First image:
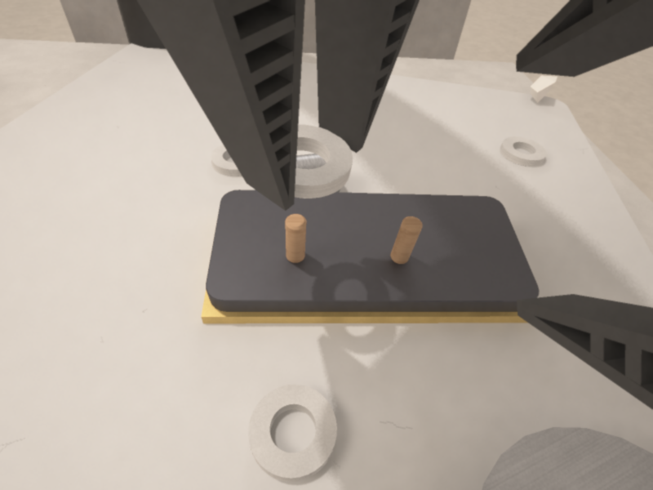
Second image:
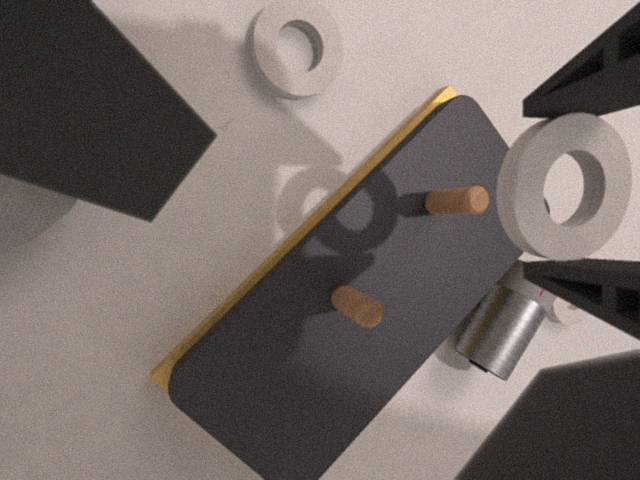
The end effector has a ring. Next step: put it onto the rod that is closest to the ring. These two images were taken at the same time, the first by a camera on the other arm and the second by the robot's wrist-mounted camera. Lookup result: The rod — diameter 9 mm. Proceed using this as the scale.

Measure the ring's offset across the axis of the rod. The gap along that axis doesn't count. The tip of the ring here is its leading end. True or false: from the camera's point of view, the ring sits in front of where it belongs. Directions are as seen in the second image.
True
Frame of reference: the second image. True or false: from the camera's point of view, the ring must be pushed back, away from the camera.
True
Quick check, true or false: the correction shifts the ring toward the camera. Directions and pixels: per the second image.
False
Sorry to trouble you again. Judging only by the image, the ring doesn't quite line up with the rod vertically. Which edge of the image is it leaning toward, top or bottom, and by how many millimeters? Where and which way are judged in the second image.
Top, 1.4 mm
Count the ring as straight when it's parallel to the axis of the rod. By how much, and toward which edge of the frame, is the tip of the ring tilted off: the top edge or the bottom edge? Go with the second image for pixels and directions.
4° toward the top edge
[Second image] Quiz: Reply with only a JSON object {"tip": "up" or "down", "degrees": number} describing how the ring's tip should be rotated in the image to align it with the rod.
{"tip": "down", "degrees": 4}
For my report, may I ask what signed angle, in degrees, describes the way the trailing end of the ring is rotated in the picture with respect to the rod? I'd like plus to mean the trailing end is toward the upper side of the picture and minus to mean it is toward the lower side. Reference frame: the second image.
-4°
